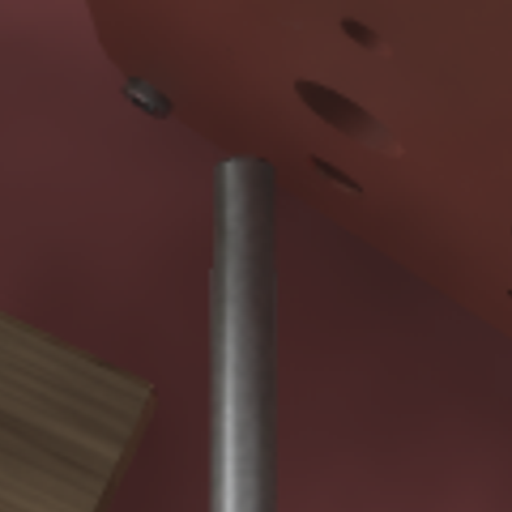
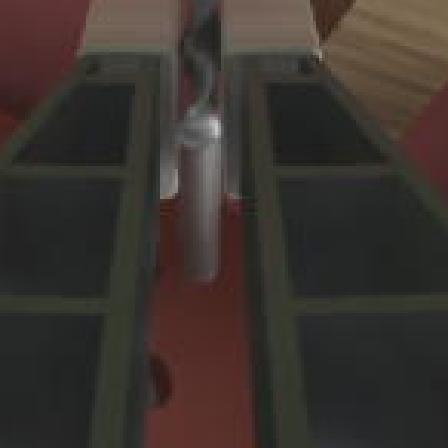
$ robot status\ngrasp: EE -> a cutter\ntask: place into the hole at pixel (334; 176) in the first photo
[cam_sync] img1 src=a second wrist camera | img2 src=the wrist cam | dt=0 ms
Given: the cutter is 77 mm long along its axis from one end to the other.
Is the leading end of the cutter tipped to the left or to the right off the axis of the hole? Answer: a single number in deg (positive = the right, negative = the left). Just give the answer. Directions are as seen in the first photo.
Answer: -33

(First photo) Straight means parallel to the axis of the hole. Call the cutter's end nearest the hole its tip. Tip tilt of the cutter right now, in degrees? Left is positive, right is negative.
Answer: +33°

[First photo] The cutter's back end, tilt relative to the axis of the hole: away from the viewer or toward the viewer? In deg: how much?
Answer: 9° toward

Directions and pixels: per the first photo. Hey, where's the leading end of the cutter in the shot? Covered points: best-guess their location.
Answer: (244, 163)

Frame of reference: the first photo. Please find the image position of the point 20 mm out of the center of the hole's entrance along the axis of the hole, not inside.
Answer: (212, 358)

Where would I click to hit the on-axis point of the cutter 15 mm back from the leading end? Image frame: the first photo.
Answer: (244, 325)

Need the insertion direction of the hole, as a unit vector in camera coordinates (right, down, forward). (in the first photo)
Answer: [0.55, -0.83, 0.02]

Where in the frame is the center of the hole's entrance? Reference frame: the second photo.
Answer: (145, 262)

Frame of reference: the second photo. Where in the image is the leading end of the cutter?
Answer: (199, 270)

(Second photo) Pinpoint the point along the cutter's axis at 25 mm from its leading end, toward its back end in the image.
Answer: (199, 174)

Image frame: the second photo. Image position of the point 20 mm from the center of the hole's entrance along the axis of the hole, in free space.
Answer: (220, 194)

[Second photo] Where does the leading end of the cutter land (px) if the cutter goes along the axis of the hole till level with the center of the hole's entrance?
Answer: (186, 281)

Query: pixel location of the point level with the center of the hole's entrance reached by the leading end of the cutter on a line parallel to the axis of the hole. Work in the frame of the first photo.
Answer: (266, 131)

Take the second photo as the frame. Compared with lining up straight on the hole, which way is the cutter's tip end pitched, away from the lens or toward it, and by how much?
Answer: Away from the lens, 25°
